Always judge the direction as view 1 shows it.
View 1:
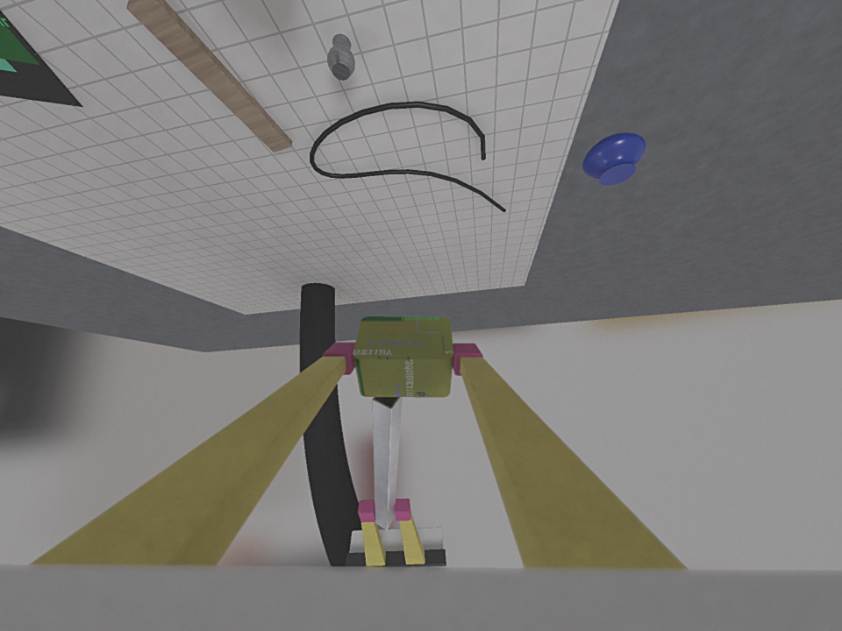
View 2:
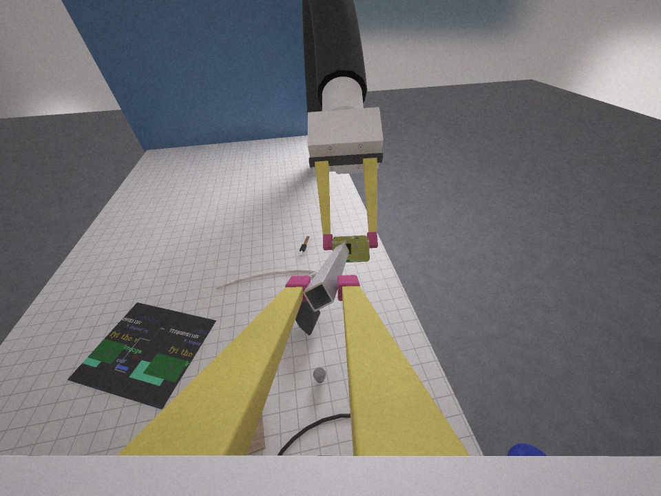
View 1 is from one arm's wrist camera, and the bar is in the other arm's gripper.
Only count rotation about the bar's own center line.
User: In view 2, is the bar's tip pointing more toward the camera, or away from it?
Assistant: away
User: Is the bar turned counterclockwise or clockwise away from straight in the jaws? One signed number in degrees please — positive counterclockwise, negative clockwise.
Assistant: -29
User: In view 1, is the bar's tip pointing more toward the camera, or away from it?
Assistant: toward
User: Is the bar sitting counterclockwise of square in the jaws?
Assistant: no
